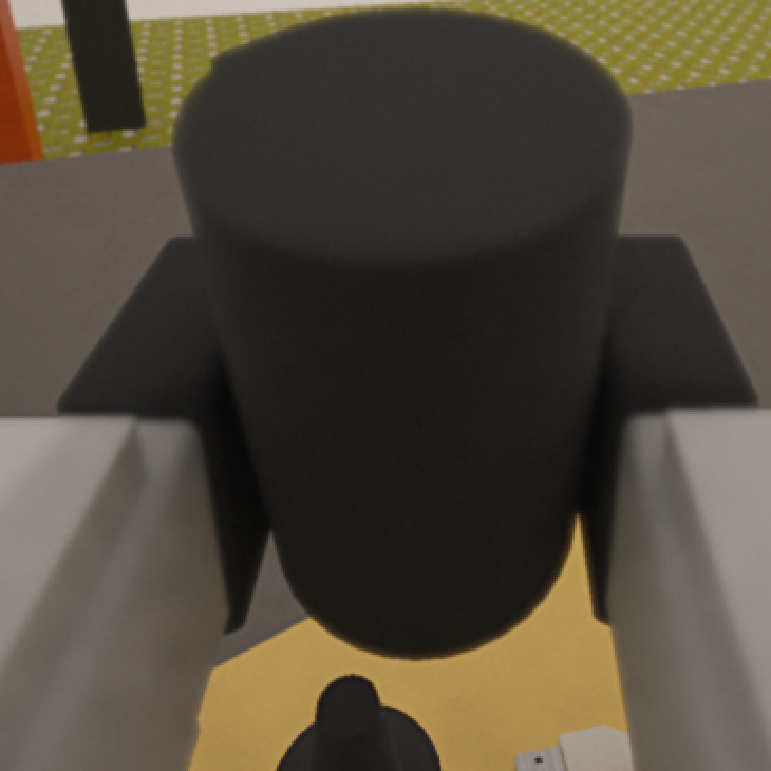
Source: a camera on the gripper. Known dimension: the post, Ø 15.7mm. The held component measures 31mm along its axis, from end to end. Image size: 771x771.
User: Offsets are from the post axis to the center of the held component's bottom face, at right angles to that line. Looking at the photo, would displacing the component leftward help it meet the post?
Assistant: Yes
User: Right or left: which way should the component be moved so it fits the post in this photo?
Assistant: left
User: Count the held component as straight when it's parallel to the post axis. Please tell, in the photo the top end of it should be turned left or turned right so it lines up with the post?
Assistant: right
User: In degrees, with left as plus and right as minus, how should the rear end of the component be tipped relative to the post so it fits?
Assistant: -2°
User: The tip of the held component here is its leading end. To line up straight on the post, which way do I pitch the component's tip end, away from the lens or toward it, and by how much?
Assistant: Toward the lens, 12°
